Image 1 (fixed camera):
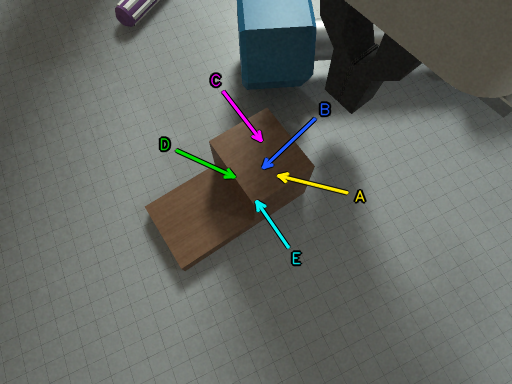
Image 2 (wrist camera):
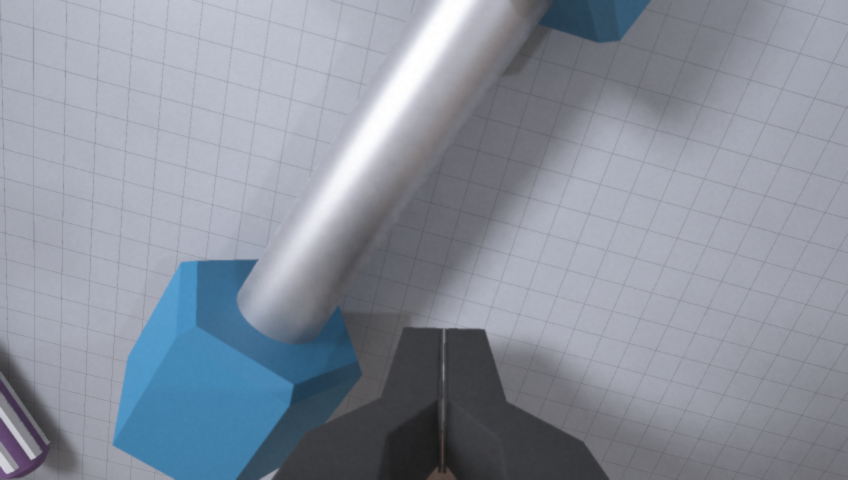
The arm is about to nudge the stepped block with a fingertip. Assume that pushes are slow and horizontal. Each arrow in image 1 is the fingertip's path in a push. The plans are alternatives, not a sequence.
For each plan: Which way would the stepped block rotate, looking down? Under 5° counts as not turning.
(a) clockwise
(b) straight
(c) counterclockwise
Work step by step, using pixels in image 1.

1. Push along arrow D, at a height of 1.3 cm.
Center of mass: (245, 181)
Path: (176, 150) to (233, 176)
The line of the push goes through the center of mass.
The fingertip meets that side 38° from head-on, so it slides along it, and the force ends up left of the center of mass.
That turns it clockwise.
Answer: a

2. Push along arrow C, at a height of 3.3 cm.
Center of mass: (245, 181)
Path: (223, 92) to (260, 140)
Looking along the push, its line passes 1.6 cm left of the center of mass.
Pushing on the left turns it clockwise.
Answer: a
